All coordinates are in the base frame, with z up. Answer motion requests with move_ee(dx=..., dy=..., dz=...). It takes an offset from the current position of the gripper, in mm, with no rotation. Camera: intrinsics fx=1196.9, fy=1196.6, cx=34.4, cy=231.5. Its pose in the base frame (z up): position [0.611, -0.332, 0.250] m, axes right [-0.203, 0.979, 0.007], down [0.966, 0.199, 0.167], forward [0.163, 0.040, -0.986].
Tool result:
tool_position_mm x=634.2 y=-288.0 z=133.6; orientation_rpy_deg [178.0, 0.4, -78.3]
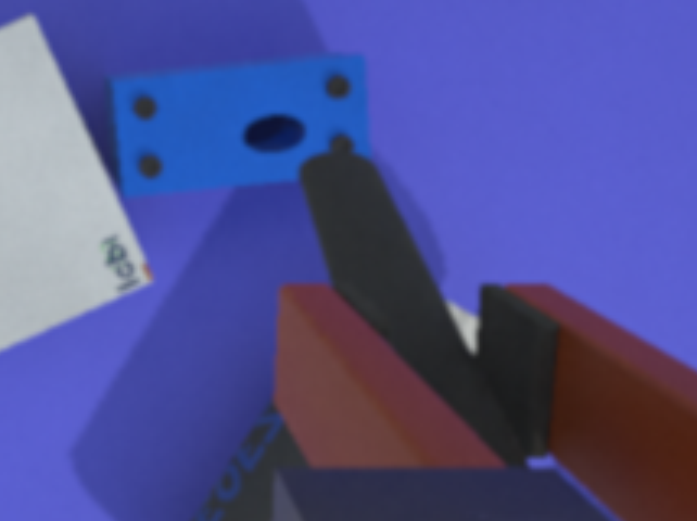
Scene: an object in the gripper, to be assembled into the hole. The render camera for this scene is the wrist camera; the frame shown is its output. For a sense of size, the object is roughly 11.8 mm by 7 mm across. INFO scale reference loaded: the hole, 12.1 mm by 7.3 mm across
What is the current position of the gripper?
x=634.2 y=-288.0 z=133.6
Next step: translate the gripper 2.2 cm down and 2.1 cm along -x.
move_ee(dx=-21.0, dy=0.0, dz=-22.0)
